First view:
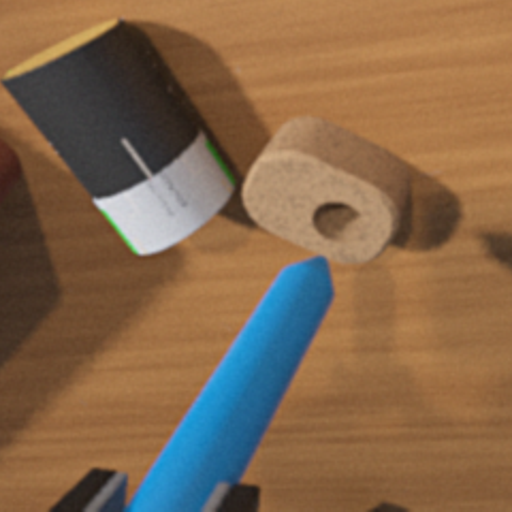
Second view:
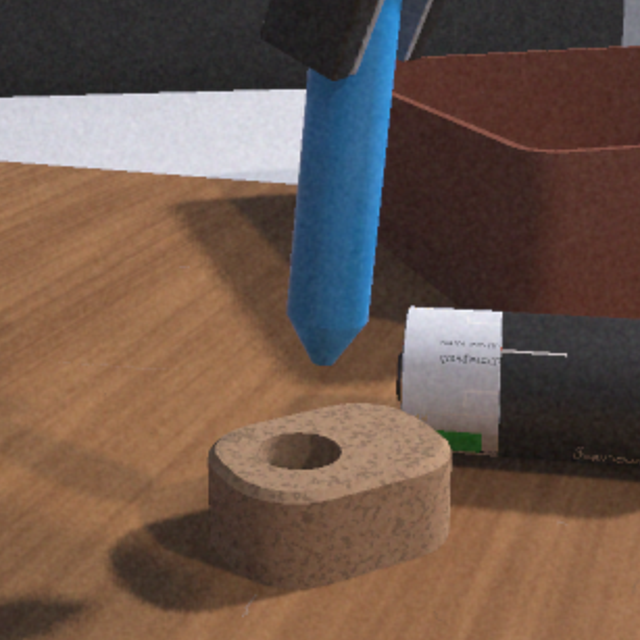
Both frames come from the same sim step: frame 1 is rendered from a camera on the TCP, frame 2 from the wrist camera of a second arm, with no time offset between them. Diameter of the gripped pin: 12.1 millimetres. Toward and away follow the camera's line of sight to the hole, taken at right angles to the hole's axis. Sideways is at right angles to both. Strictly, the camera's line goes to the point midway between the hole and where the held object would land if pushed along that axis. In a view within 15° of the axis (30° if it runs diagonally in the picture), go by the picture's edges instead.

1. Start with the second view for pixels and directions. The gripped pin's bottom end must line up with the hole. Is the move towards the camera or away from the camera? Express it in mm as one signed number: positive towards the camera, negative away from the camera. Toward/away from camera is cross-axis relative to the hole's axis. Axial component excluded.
-5.3
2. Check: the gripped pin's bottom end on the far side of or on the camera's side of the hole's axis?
camera's side
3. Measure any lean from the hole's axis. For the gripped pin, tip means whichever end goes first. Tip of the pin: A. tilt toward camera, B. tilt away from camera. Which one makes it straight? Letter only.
B
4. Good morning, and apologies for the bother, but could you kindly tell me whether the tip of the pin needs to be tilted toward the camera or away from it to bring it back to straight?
Away
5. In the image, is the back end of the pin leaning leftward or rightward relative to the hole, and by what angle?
Rightward, 5.5°
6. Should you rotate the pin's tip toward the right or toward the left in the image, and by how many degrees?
Toward the right, 5.5°
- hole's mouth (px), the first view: [338, 222]
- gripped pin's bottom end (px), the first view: [321, 261]
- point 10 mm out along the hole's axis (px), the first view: [323, 255]
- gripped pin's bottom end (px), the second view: [322, 362]
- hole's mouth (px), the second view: [299, 450]
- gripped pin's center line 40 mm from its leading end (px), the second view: [348, 96]
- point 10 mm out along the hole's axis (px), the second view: [298, 391]
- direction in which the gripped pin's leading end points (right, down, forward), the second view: [-0.07, 0.98, 0.21]
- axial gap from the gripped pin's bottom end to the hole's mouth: 17.0 mm
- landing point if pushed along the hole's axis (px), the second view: [322, 466]
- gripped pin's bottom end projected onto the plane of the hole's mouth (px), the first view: [346, 204]
